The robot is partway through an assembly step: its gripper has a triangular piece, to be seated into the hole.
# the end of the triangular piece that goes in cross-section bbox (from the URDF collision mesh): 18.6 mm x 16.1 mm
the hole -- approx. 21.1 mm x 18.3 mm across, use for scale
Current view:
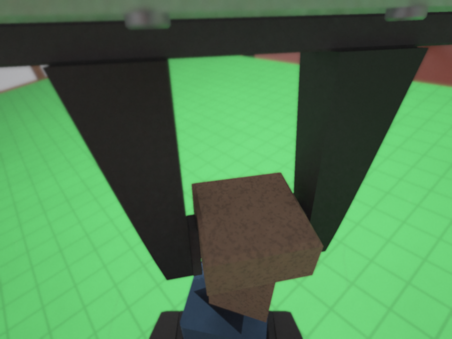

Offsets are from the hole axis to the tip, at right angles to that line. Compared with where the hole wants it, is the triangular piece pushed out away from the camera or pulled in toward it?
Pulled in

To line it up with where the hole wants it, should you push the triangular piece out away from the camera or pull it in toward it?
Push out

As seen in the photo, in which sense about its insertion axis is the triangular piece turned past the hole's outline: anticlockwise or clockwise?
anticlockwise

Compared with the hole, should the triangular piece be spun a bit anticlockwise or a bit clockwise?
clockwise

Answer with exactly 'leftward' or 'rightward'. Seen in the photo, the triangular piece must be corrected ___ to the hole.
leftward
